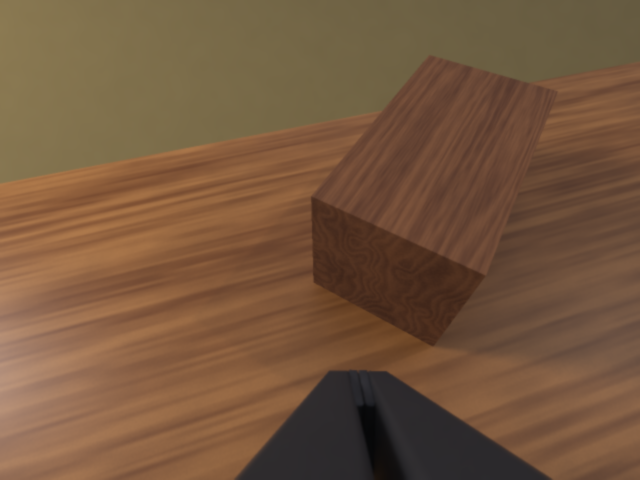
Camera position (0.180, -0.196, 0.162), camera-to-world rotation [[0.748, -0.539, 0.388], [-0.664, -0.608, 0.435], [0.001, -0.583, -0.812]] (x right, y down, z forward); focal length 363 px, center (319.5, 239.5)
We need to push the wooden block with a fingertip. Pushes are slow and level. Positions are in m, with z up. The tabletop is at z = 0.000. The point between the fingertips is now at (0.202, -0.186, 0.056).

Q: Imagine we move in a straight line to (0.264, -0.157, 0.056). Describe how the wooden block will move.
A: It slides along with almost no turn.
